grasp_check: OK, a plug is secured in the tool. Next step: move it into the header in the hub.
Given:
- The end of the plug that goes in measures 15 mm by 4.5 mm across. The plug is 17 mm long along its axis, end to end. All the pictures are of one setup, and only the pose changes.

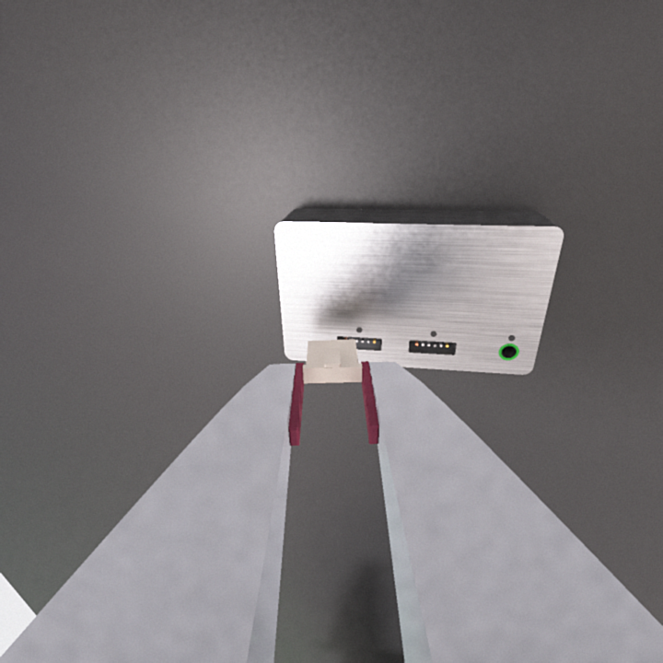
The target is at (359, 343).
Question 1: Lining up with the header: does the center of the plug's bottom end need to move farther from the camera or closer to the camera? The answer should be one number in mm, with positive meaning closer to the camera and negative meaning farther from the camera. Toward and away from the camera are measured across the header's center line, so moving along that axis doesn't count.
-3
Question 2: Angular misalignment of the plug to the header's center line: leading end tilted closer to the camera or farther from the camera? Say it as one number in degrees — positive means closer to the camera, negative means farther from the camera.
-3
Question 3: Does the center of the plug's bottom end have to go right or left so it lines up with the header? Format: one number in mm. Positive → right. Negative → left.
9
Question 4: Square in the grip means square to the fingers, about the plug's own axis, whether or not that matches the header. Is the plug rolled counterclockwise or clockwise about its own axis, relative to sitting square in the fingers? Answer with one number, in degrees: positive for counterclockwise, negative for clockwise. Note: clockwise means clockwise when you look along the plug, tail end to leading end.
0
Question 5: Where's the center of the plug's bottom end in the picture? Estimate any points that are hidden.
(331, 345)
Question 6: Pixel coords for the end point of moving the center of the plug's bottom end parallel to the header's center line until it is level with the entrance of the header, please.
(336, 330)

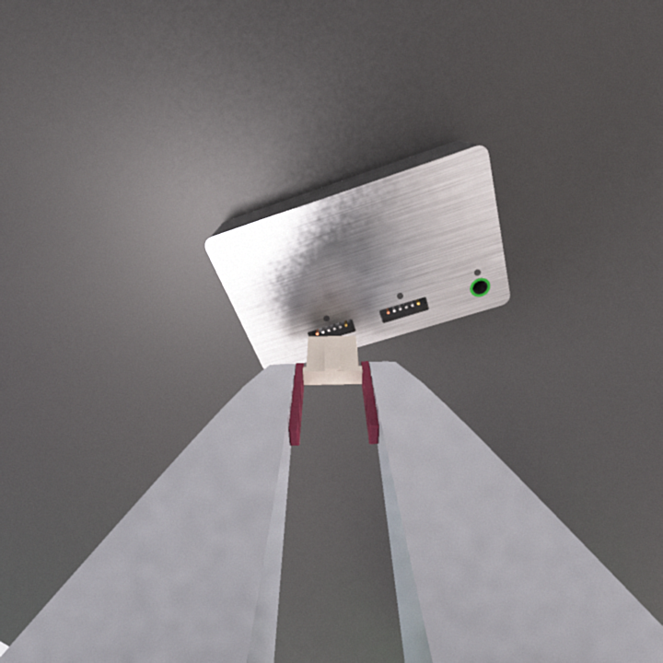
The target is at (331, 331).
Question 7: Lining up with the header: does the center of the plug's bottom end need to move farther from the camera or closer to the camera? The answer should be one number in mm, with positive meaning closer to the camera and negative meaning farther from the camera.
0
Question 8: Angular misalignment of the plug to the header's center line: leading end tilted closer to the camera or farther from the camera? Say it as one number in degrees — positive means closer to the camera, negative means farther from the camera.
8
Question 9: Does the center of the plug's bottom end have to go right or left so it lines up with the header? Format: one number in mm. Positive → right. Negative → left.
0
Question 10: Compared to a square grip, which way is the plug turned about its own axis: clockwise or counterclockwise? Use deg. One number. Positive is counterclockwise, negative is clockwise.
0
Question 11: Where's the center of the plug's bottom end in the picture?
(332, 341)
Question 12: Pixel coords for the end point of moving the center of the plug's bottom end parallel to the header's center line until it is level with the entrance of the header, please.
(331, 332)

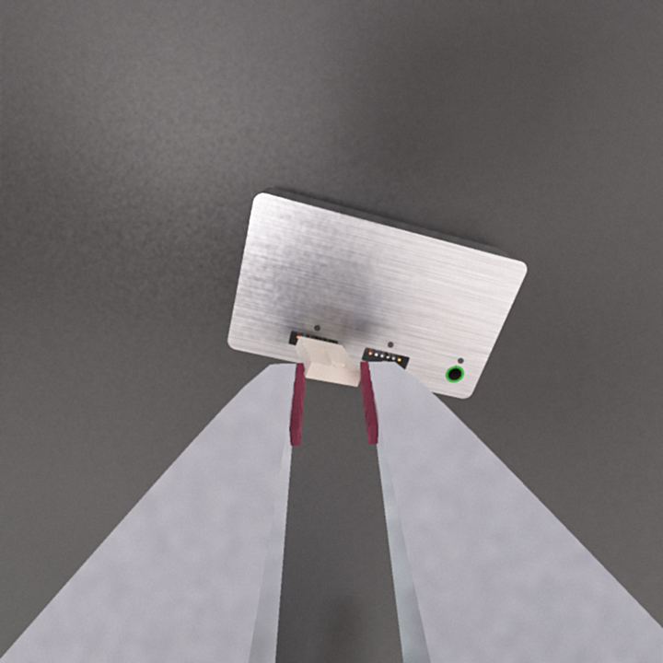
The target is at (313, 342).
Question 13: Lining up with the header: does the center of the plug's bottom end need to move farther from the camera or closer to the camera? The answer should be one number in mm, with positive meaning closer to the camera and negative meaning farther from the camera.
1
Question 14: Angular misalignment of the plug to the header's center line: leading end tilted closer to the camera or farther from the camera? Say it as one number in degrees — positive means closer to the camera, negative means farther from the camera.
4
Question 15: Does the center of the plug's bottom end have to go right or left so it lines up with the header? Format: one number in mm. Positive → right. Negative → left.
-2
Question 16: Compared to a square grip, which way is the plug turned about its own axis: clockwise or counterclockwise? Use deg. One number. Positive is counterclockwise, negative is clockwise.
-23
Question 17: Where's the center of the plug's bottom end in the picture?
(318, 346)
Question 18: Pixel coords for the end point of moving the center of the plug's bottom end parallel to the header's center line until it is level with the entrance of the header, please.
(318, 343)

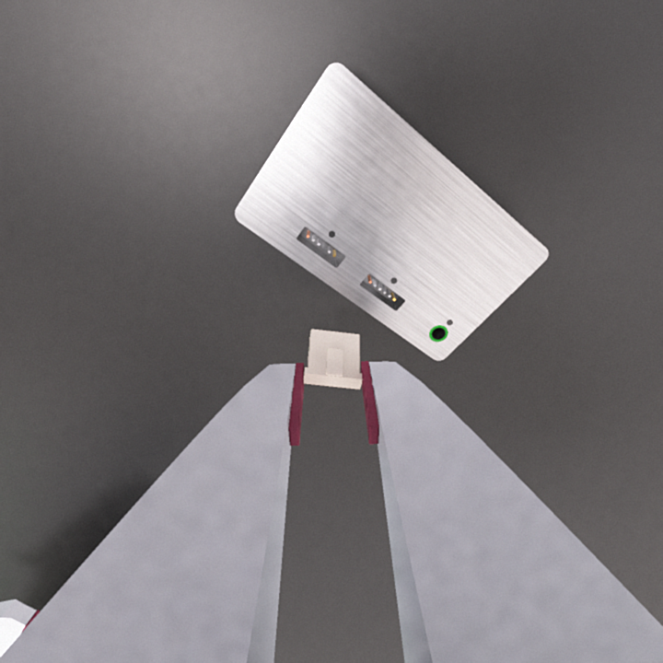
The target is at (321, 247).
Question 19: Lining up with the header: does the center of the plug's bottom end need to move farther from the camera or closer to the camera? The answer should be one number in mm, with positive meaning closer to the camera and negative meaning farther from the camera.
25
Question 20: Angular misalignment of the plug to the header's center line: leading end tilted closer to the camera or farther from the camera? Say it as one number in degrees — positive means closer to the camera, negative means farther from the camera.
20
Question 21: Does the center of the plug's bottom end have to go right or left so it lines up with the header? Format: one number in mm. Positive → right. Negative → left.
-4
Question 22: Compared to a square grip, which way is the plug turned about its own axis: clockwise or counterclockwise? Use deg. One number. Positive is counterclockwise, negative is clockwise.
-8
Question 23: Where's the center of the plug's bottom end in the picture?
(334, 335)
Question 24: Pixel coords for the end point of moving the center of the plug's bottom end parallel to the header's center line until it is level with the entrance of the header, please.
(334, 322)

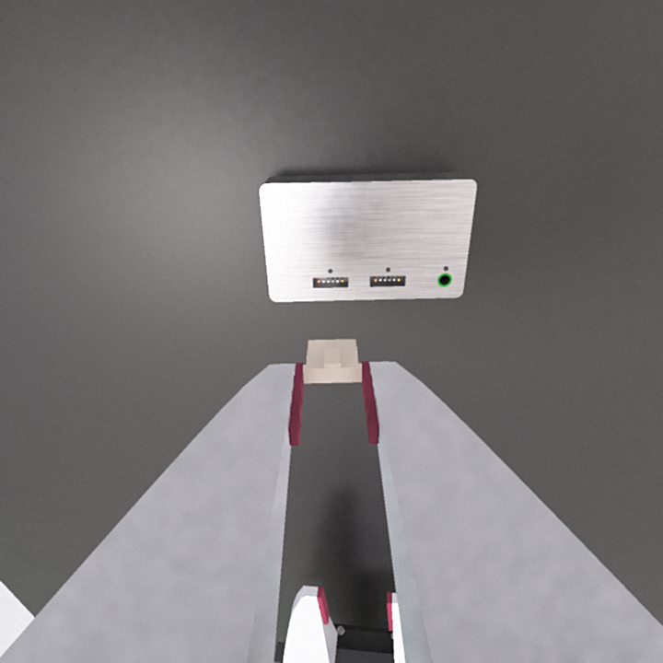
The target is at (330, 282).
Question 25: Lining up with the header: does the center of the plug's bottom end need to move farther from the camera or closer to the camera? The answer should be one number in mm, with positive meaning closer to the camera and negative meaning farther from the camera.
0
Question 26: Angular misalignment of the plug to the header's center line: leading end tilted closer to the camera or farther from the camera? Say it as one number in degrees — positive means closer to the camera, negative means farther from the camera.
0
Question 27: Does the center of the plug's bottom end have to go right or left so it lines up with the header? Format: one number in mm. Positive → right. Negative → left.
0
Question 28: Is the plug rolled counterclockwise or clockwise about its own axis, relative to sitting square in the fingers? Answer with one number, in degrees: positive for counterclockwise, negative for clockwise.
0
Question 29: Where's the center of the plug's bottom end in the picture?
(332, 345)
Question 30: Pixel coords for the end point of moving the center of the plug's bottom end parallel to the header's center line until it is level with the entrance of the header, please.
(330, 282)

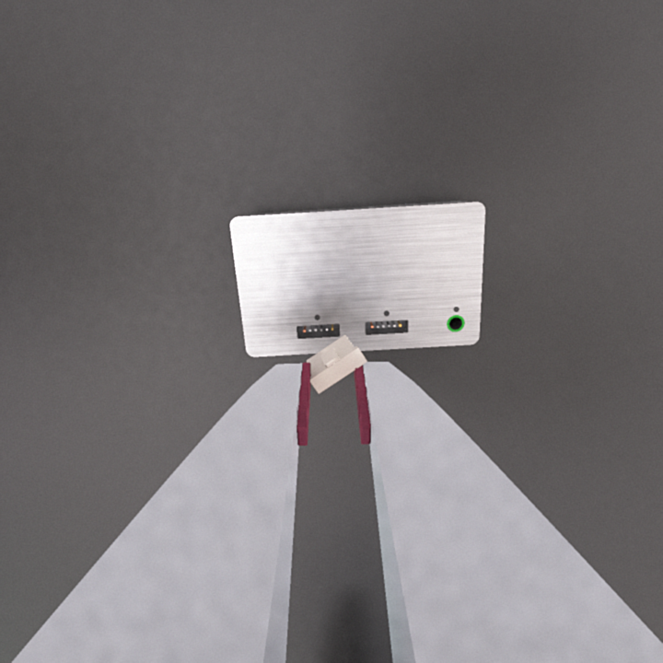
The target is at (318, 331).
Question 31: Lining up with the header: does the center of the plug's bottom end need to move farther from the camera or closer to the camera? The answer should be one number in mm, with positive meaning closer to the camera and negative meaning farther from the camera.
1
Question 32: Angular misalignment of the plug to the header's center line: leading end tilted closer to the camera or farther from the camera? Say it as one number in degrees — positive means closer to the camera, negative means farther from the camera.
-4
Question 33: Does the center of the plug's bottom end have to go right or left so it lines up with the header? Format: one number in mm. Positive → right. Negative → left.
-4
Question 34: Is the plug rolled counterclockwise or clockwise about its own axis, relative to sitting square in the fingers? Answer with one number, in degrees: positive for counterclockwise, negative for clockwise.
31
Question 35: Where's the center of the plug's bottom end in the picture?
(329, 352)
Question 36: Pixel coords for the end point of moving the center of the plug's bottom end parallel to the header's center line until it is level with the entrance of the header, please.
(329, 335)

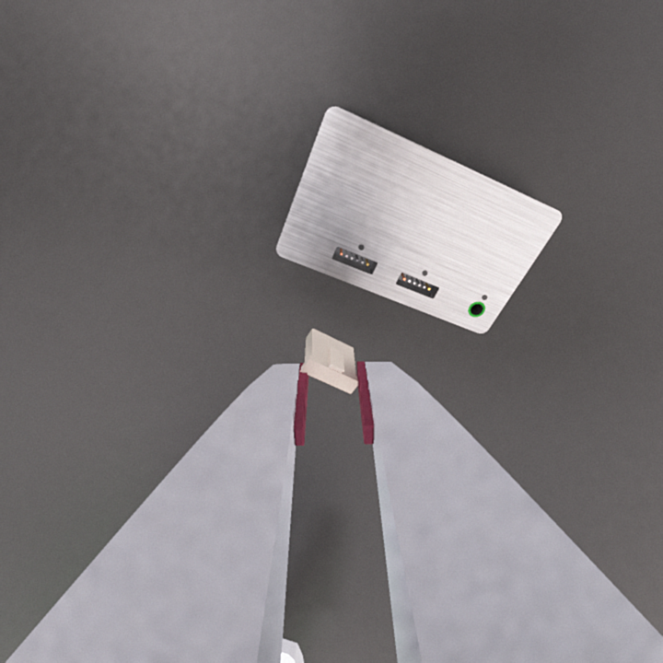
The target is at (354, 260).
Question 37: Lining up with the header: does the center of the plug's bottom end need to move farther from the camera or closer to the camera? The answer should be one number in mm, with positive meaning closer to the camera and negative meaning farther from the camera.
18
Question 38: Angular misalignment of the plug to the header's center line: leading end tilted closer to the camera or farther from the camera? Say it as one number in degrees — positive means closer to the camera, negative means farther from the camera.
4
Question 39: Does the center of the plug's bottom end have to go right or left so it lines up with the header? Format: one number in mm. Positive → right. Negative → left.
10
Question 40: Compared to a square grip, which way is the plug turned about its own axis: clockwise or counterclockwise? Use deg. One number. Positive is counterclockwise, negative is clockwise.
-32
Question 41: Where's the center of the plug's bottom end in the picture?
(329, 342)
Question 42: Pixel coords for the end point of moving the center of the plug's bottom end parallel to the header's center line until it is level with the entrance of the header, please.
(329, 309)

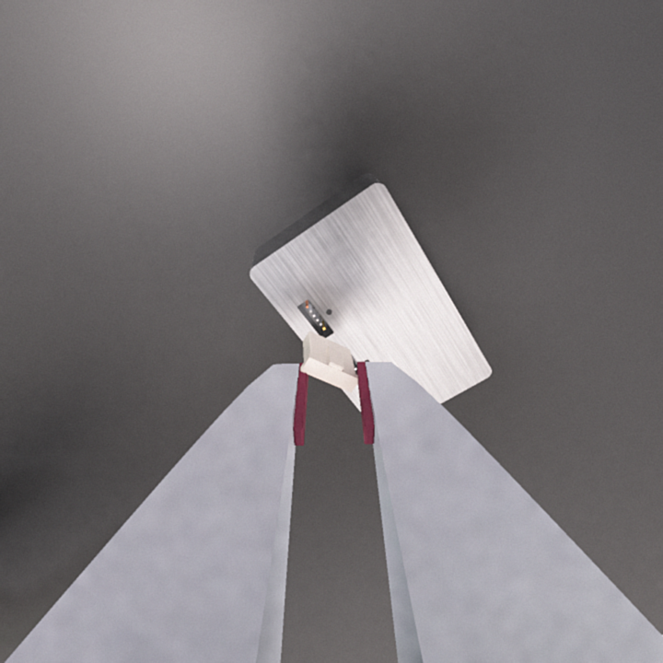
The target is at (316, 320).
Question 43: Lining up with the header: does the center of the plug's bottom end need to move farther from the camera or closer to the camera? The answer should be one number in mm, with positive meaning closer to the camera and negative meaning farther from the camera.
4
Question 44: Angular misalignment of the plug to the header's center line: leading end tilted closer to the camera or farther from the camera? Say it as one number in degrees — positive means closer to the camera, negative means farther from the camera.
0
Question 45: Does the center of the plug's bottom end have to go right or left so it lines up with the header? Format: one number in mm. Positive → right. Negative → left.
-2
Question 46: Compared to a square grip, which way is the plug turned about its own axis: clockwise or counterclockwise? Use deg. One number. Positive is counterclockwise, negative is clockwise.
-31
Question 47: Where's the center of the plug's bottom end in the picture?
(326, 345)
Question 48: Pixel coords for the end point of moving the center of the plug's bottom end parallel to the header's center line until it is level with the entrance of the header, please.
(324, 329)
